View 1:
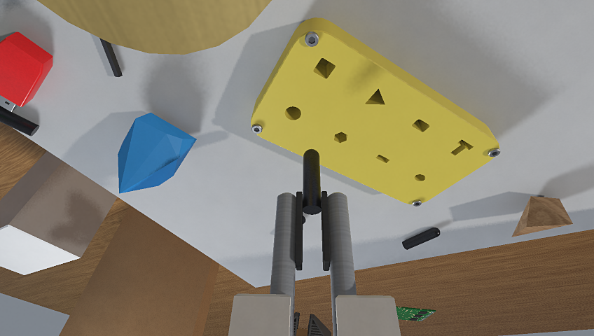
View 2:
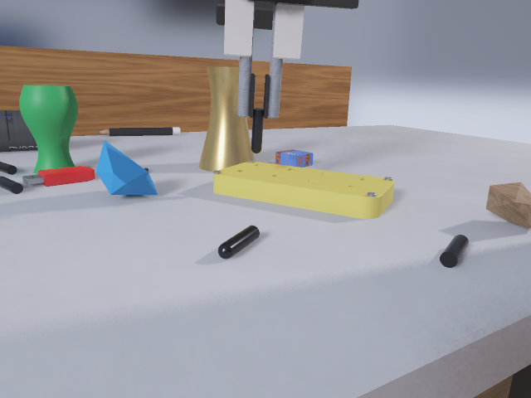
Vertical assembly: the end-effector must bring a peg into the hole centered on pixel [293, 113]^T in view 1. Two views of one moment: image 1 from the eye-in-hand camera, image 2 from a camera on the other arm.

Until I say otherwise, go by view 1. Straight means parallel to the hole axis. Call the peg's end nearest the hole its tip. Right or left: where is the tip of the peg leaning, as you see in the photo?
left
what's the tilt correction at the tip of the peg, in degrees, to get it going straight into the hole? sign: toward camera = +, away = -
-6°
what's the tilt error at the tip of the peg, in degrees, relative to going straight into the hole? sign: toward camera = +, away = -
+6°
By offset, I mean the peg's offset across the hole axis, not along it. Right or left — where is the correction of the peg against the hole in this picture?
Left
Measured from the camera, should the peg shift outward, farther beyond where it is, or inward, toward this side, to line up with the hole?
Inward
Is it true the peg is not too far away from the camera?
No
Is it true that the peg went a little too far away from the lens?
Yes
